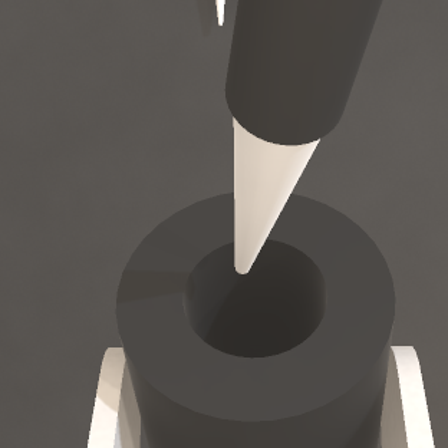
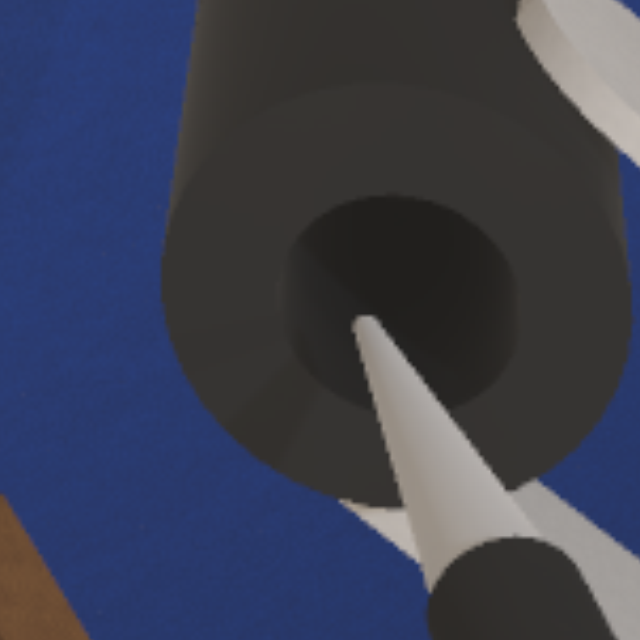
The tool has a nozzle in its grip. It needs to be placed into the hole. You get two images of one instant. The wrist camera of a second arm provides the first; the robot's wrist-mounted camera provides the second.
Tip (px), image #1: (242, 267)
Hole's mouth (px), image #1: (255, 295)
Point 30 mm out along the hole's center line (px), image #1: (239, 42)
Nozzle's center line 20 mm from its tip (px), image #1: (270, 154)
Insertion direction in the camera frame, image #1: [0.03, 0.64, 0.77]
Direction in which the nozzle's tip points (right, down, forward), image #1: [-0.12, 0.46, 0.88]
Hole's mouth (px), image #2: (400, 308)
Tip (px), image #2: (365, 326)
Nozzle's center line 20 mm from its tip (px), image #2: (463, 521)
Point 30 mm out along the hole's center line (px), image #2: (395, 609)
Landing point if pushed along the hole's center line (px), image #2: (366, 305)
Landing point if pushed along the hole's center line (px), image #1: (243, 282)

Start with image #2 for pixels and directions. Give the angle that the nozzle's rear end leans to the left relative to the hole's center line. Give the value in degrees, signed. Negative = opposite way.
-15

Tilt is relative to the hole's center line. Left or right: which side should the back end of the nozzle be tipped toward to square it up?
Left

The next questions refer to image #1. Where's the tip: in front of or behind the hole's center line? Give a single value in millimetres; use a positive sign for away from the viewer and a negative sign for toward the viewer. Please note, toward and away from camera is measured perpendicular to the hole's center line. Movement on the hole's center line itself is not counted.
2
